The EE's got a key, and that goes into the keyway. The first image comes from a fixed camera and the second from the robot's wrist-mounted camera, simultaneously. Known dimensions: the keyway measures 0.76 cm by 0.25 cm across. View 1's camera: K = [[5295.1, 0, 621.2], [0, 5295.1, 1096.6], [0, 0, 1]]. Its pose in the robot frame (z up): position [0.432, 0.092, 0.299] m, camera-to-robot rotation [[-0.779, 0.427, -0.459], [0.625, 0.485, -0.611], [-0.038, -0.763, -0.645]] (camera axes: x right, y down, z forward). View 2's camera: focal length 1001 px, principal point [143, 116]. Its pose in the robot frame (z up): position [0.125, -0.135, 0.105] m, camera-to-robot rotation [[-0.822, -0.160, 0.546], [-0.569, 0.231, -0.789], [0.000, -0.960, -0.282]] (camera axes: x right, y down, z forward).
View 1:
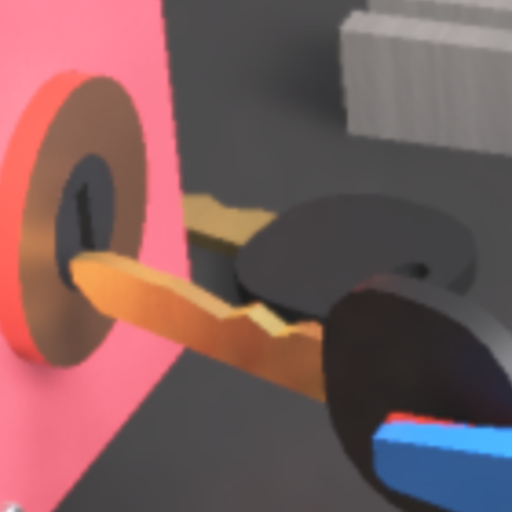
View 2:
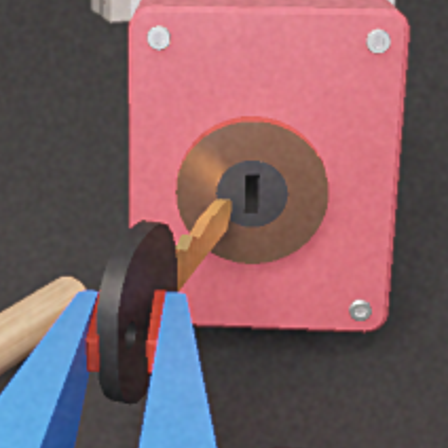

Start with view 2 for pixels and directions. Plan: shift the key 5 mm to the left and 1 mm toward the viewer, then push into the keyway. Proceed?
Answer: Not yet. That move goes the wrong way. Swing the key's back end 16 degrees to the right, pivoting on its leading end. Shift the key 5 mm to the right and 1 mm toward the viewer. Then push it straight in.

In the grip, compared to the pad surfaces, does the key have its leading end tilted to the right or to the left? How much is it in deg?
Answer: right, 16 degrees

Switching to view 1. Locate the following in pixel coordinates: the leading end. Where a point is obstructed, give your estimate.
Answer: [79, 265]

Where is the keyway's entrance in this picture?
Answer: [84, 222]

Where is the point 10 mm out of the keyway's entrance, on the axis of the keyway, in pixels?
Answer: [180, 239]

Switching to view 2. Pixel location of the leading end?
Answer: [226, 205]

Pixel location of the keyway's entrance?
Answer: [251, 194]

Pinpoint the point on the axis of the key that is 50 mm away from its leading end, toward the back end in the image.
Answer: [122, 331]

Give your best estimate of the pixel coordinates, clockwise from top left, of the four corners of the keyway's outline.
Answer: [245, 174], [259, 174], [258, 213], [244, 213]

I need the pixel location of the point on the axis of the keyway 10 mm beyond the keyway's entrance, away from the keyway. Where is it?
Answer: [253, 214]

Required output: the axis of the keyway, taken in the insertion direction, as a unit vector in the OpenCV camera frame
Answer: [0.08, -0.28, 0.96]

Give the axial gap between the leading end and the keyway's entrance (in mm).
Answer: 1 mm

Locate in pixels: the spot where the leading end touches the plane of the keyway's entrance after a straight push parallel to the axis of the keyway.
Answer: [226, 202]

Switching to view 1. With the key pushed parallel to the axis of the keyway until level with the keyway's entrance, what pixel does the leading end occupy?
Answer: [65, 263]
